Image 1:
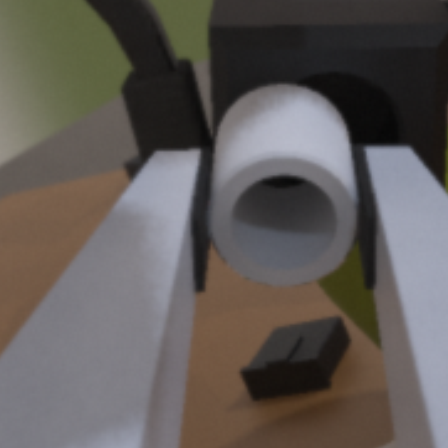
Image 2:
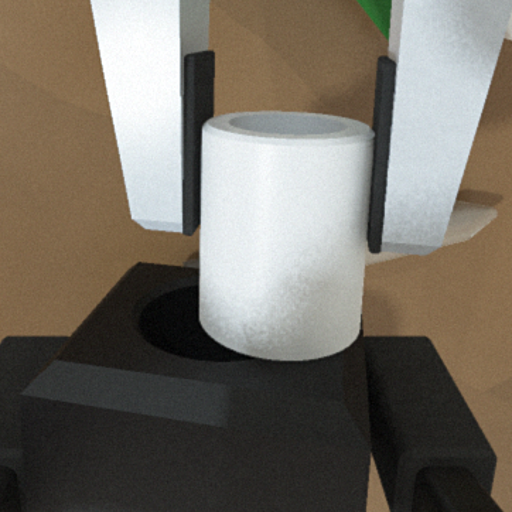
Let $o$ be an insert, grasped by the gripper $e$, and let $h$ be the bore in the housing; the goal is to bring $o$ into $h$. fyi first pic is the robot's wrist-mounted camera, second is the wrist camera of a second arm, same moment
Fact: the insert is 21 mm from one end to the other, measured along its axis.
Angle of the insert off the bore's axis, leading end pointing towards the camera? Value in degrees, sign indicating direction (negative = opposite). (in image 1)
0
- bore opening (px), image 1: (332, 141)
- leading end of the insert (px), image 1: (282, 146)
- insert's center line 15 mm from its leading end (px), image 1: (283, 200)
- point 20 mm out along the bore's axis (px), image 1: (342, 214)
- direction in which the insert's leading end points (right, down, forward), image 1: [-0.01, -0.40, 0.92]
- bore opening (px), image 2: (218, 312)
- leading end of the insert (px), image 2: (278, 315)
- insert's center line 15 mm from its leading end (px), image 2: (284, 177)
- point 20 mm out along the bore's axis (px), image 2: (222, 127)
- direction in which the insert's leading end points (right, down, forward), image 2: [-0.02, 0.98, 0.21]
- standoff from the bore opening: 0.1 mm
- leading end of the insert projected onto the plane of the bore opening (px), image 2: (278, 316)
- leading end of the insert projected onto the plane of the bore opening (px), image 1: (282, 146)
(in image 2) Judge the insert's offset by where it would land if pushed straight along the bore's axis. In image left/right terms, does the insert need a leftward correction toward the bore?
Yes
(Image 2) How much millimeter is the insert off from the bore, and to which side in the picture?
6.3 mm to the right
